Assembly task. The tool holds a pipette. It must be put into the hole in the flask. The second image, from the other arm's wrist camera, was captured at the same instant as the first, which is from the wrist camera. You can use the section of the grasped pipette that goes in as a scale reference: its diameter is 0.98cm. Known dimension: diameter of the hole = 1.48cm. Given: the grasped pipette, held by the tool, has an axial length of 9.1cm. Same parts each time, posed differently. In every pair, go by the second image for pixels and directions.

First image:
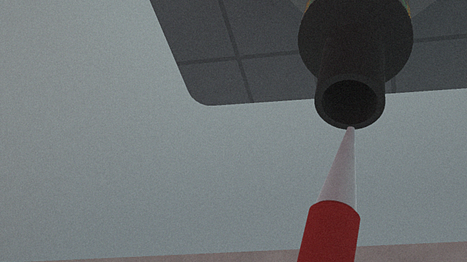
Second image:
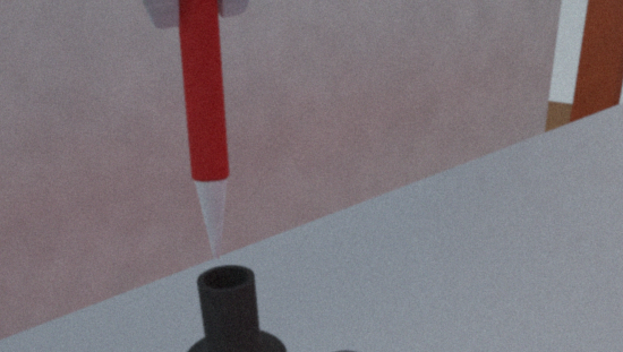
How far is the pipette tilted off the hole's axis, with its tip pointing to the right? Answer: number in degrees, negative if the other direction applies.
-3
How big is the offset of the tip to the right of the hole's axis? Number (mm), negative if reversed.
-2
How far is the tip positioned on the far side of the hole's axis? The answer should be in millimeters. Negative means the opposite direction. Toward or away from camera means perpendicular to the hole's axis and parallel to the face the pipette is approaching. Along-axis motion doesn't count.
4
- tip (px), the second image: (216, 257)
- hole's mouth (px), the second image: (225, 277)
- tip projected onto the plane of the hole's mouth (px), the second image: (218, 273)
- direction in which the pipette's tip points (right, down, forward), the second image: [0.04, 0.95, 0.29]

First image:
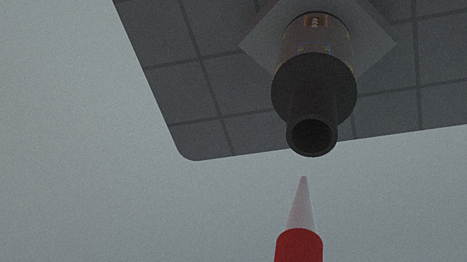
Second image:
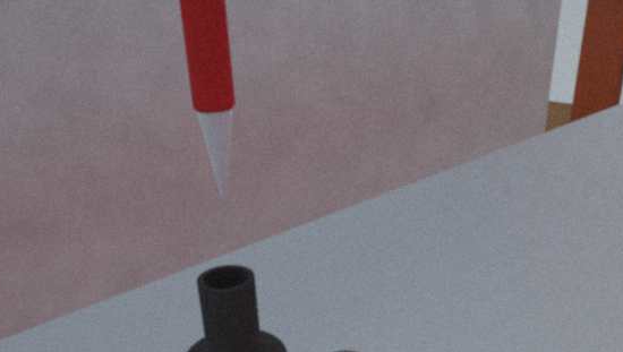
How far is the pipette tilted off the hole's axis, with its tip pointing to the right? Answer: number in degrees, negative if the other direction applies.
0
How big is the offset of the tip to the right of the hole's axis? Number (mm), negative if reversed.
2
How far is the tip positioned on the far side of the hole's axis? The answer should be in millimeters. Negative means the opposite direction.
-3
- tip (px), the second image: (224, 195)
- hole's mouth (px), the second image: (225, 277)
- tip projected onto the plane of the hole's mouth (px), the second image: (234, 281)
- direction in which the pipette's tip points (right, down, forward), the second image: [0.06, 0.89, 0.45]

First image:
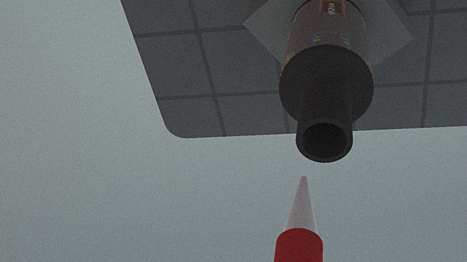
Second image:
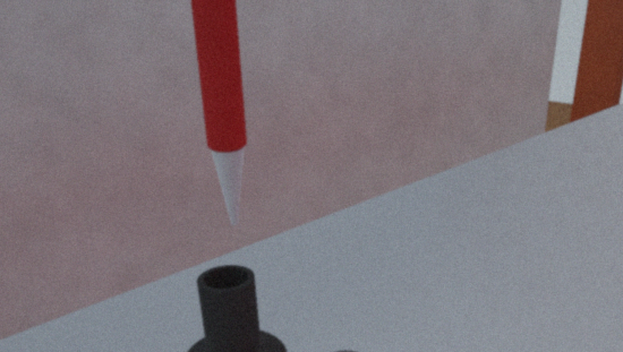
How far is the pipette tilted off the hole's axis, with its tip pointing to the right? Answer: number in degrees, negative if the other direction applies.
-1
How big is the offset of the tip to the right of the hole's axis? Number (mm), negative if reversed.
5
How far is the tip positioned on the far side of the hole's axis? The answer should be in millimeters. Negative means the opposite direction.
3
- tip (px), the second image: (234, 224)
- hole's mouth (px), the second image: (225, 277)
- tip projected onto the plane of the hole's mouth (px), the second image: (239, 271)
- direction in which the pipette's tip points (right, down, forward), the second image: [0.05, 0.86, 0.51]
